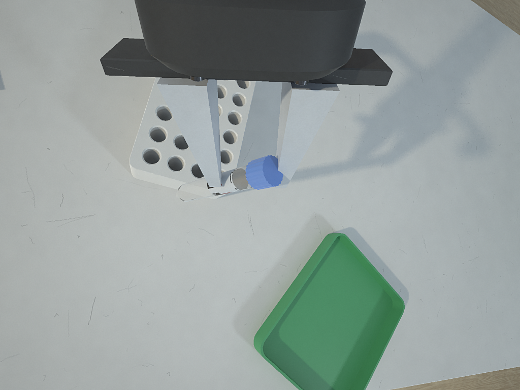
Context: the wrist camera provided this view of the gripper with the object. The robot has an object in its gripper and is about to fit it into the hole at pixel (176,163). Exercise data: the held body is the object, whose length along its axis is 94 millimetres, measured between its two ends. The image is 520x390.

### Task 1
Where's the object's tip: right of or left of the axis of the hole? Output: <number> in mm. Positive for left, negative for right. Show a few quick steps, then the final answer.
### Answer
Leading end at x=177, y=194, hole at x=176, y=163
Gap along the axis ≈ 32.0 mm
Pushed straight in, it lands at x=173, y=199
Its miss has a component of 1.2 px left
Scale that way ≈ 1.21 px/mm
Offset = 1.2 / 1.21 = 1.0 mm
Answer: 1.0
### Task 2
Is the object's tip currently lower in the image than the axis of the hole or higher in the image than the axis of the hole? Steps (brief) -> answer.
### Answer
Leading end at x=177, y=194, hole at x=176, y=163
Gap along the axis ≈ 32.0 mm
Pushed straight in, it lands at x=173, y=199
Its miss has a component of 36.6 px down in the image
Scale that way ≈ 1.13 px/mm
Offset = 36.6 / 1.13 = 32.4 mm
Answer: Lower
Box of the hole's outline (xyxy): [168, 155, 184, 170]
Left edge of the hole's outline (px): x=168, y=162
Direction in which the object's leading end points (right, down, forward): [-0.72, 0.13, 0.68]
